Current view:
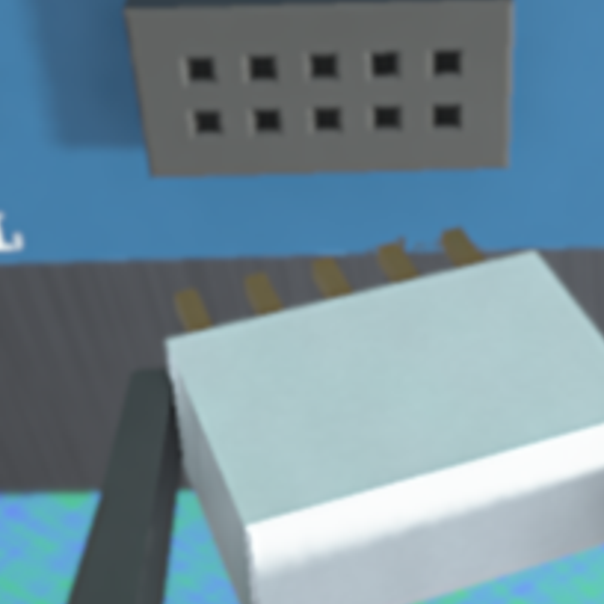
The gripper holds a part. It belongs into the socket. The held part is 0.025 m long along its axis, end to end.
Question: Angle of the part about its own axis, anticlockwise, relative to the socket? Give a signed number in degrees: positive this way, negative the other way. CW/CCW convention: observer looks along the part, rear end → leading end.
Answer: -1
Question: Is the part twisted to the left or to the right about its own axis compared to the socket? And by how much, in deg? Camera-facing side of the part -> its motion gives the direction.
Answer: 1° right
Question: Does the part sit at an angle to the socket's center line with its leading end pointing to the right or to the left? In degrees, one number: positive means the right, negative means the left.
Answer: -21
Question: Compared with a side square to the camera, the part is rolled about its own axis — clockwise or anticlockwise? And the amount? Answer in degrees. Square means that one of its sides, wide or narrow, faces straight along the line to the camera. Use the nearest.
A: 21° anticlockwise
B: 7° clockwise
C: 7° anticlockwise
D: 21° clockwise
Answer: D
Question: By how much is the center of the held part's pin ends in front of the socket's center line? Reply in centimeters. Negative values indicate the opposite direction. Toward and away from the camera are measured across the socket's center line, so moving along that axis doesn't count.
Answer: -0.37
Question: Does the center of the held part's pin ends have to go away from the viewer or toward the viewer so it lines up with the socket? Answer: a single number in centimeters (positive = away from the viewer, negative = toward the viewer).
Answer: -0.37
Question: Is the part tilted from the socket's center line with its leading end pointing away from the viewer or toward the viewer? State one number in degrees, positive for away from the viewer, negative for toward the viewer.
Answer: +2
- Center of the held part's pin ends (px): [323, 294]
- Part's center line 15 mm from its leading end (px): [398, 425]
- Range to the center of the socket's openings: 12.2 cm
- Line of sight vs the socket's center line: 31°
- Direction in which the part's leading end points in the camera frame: [-0.37, -0.60, 0.71]
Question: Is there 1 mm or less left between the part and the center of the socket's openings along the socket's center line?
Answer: No
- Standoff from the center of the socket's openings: 2.22 cm
